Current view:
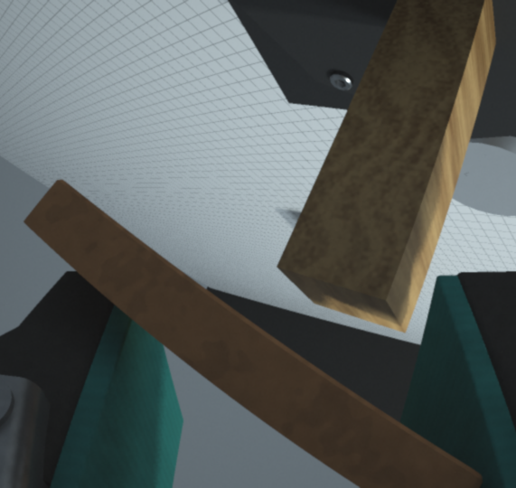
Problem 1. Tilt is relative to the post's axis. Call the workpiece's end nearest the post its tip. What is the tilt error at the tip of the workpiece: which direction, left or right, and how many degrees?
Right, 12.3°
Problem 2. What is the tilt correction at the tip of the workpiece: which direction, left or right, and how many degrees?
Left, 12.3°
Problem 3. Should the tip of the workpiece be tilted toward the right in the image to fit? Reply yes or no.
no
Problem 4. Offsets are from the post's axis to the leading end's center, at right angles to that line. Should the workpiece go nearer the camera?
No
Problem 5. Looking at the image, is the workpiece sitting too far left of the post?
Yes
